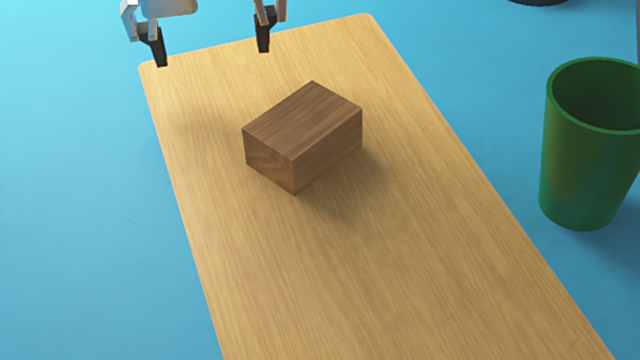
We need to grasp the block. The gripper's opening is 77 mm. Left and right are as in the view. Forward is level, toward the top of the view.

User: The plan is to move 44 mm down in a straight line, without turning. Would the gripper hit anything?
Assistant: Yes
